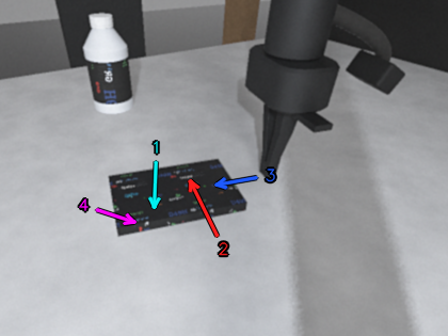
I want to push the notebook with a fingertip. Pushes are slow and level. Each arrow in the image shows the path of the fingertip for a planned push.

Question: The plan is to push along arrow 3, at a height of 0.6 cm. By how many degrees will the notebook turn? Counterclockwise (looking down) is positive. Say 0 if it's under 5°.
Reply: 0

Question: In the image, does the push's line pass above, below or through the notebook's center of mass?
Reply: Through it

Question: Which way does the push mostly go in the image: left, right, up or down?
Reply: left

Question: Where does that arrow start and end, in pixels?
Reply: From [256, 177] to [216, 184]
